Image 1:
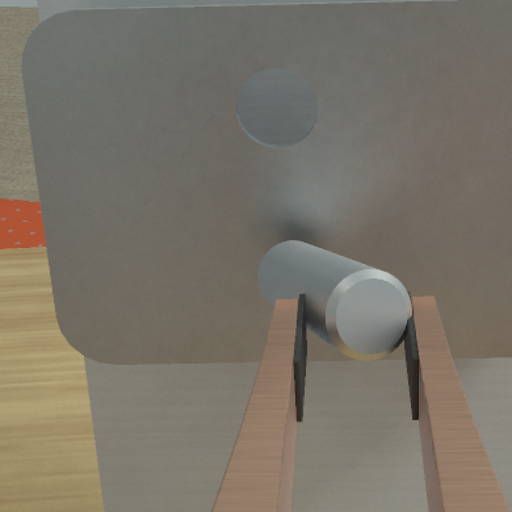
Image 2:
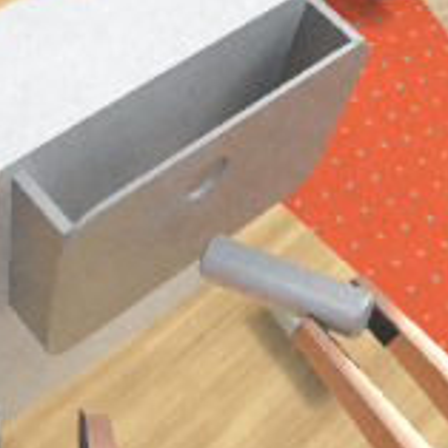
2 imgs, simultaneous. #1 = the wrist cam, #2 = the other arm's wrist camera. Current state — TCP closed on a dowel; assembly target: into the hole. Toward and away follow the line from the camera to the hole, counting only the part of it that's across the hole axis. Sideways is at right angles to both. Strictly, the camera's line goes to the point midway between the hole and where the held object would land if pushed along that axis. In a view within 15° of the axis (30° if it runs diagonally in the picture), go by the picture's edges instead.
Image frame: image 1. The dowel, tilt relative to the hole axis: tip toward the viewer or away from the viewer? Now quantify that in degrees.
21 deg away

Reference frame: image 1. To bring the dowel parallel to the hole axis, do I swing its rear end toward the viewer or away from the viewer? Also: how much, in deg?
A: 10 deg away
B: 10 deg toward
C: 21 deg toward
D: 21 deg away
D

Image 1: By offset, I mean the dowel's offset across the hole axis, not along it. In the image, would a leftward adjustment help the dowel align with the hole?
Yes

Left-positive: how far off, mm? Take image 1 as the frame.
-6.9 mm

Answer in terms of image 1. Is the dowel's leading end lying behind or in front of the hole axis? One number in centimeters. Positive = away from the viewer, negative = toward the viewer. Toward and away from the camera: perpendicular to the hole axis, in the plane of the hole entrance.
2.69

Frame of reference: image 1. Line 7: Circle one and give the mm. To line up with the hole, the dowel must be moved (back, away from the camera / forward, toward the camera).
Forward, toward the camera, 26.9 mm

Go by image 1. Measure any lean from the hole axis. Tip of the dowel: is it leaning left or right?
Left.
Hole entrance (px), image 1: (277, 108)
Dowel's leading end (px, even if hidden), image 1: (290, 274)
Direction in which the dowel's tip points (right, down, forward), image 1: [-0.30, -0.02, 0.95]
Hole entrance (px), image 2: (205, 178)
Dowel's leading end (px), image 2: (208, 256)
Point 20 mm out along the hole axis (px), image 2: (266, 241)
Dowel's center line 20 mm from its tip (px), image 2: (281, 284)
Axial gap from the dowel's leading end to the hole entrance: 0.71 cm
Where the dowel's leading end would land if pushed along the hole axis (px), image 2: (189, 235)
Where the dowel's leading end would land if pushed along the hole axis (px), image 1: (292, 257)

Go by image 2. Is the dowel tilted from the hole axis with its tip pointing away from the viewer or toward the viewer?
Away

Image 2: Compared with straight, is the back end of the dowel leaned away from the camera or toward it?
Toward the camera
